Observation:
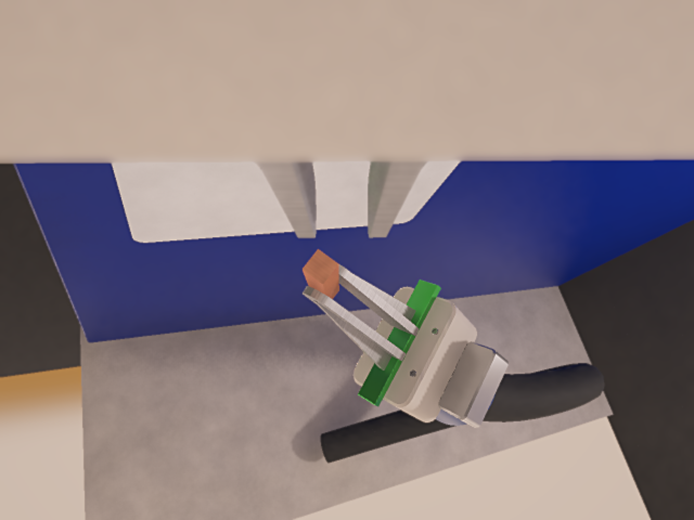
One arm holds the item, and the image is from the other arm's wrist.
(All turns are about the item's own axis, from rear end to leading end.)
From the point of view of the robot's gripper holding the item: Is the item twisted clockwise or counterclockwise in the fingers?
counterclockwise
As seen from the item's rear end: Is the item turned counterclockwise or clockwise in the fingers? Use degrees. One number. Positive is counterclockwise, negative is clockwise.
7
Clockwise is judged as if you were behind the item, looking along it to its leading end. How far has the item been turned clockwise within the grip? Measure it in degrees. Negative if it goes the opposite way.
-7
